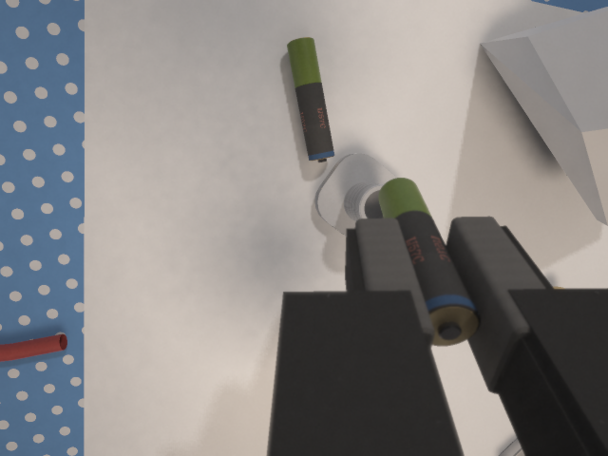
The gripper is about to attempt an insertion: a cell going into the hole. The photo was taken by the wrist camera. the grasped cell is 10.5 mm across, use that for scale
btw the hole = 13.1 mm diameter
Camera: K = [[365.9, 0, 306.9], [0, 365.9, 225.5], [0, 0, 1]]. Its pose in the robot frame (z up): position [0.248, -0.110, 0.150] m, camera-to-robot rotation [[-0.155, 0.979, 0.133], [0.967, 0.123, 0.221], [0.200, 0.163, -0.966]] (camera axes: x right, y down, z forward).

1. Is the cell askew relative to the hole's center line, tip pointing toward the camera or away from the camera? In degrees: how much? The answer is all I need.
Away, 6°
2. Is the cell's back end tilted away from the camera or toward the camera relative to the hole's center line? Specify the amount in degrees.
Toward, 6°
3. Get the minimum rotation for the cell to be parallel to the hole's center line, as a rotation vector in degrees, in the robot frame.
[-8, -27, 0]
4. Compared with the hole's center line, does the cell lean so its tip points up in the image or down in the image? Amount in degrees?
Up, 27°
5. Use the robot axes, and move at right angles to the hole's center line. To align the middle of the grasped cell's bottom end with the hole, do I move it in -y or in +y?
+y
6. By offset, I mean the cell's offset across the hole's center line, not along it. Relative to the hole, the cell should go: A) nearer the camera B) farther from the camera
B
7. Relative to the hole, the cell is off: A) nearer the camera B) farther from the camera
A
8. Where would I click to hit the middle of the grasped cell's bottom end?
(398, 194)
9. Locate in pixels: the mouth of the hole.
(381, 207)
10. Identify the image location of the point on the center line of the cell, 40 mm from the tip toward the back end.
(441, 309)
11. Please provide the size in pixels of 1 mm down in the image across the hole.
2.7
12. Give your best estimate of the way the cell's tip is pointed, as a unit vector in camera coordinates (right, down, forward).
[0.02, -0.57, 0.82]
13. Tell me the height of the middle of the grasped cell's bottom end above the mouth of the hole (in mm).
35 mm
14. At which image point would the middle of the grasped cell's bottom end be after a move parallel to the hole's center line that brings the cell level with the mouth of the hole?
(354, 186)
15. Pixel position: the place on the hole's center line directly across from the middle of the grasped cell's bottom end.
(432, 222)
